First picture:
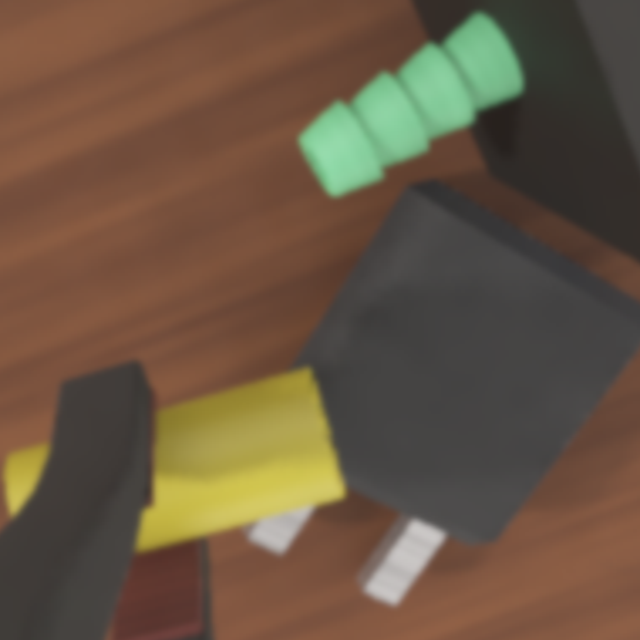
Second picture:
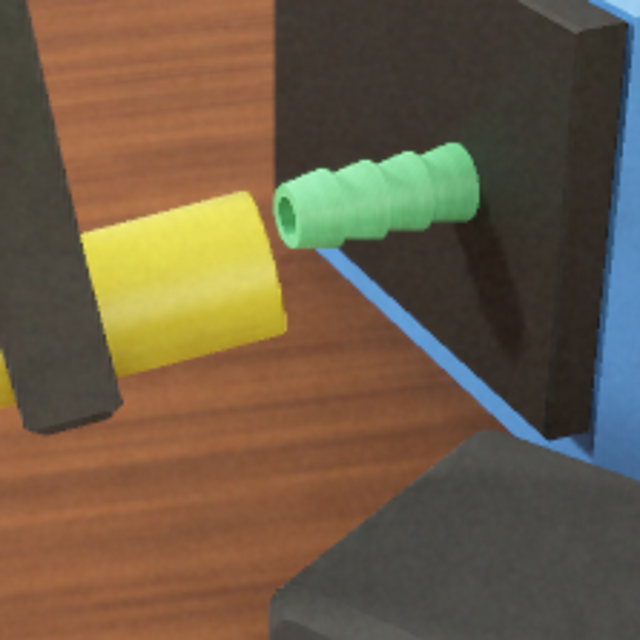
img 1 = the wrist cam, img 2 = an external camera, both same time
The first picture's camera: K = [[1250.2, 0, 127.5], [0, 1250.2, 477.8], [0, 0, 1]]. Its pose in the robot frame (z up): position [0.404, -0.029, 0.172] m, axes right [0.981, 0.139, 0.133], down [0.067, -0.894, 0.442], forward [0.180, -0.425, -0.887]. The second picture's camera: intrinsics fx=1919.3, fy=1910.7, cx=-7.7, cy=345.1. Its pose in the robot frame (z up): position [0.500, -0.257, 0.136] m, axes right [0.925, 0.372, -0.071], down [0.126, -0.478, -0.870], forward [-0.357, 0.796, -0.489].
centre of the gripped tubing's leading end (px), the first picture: (327, 431)
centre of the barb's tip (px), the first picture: (316, 166)
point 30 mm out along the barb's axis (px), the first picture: (90, 307)
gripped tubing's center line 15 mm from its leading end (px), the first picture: (204, 466)
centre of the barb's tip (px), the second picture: (287, 216)
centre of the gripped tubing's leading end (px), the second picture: (265, 261)
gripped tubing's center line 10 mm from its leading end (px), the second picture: (173, 286)
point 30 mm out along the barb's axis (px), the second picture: (49, 264)
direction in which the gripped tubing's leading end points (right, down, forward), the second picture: [0.97, -0.26, -0.04]
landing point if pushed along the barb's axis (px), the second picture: (387, 236)
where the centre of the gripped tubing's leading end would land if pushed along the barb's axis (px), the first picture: (433, 369)
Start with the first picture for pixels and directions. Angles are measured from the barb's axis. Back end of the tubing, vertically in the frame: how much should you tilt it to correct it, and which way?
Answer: 15°, down
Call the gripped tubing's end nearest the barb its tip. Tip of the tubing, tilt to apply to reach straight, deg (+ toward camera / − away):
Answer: -5°
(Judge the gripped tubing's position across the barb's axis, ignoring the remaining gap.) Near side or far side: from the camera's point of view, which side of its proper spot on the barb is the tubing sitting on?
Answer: Far side
